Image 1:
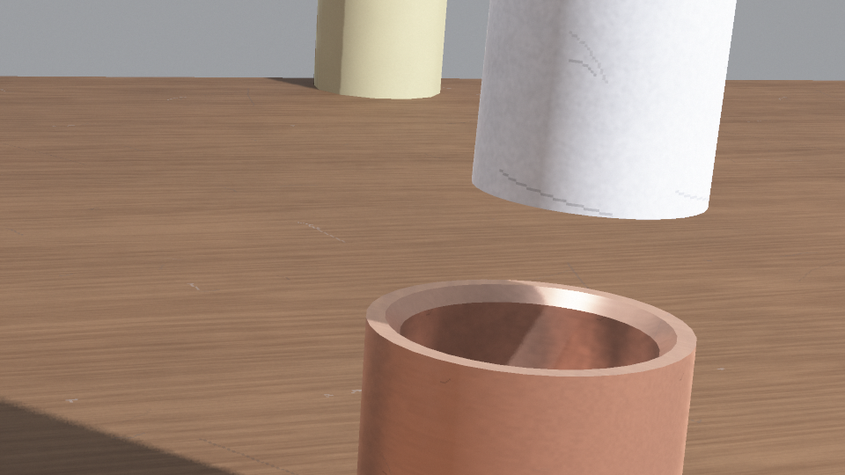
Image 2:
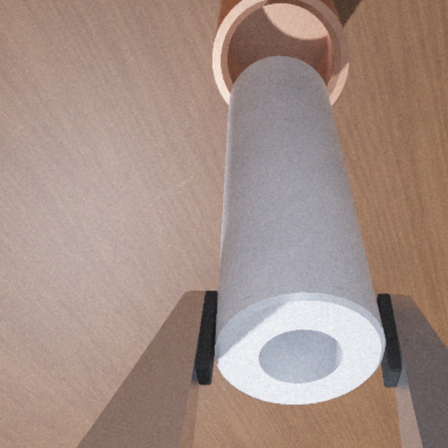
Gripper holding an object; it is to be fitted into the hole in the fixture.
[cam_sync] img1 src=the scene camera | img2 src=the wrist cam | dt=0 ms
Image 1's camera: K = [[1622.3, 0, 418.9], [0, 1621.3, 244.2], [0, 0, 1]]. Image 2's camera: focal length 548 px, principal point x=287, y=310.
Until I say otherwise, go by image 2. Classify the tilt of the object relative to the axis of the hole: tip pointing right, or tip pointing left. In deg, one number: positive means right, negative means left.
0

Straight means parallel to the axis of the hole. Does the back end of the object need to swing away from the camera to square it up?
No

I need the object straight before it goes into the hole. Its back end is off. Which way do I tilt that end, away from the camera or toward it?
Toward the camera.

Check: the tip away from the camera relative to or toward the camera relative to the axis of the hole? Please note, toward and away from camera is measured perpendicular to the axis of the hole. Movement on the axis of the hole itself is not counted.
Away

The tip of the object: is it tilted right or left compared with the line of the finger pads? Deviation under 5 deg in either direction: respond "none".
none

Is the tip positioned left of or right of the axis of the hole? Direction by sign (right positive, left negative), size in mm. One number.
-1.6

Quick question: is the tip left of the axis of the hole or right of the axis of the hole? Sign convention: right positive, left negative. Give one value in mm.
-1.6
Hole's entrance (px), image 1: x=530, y=323
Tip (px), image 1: x=589, y=191
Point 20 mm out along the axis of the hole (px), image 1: x=543, y=169
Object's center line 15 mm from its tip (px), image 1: x=603, y=72
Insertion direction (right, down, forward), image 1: [-0.06, 0.97, 0.24]
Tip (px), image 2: x=279, y=107
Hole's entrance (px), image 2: x=281, y=64
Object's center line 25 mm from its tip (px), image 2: x=283, y=151
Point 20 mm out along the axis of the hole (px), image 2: x=283, y=91
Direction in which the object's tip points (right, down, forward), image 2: [-0.05, -0.71, 0.70]
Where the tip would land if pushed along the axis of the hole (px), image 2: x=277, y=83
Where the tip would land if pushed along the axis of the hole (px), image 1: x=576, y=327

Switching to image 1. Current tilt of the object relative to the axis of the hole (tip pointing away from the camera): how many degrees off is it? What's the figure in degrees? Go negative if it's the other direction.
-1
